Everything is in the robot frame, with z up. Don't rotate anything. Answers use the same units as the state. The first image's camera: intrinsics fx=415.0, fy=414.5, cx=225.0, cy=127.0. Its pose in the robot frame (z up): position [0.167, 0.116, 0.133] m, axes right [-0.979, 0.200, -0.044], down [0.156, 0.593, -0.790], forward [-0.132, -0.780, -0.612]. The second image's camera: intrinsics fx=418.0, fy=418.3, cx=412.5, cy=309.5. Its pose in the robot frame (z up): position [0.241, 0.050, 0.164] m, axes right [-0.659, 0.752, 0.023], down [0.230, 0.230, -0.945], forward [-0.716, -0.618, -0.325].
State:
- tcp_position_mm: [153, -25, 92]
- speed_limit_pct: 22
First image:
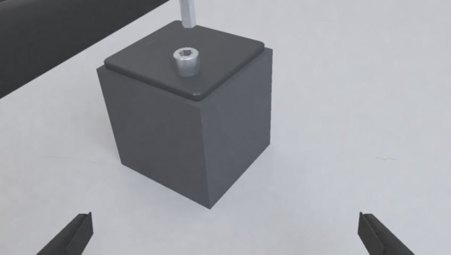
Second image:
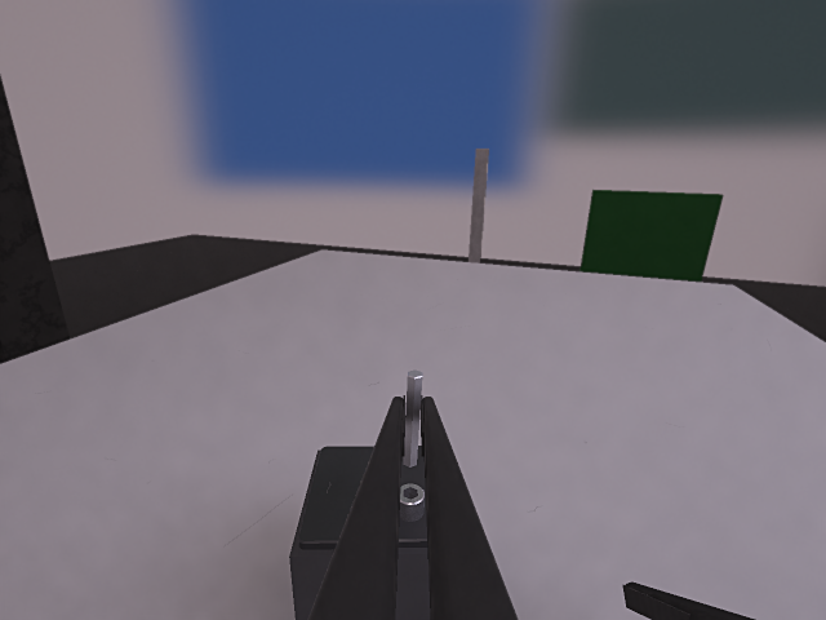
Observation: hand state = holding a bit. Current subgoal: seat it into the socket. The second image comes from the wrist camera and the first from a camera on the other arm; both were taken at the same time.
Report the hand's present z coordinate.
92 mm

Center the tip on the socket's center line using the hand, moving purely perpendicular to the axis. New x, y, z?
[156, -22, 92]
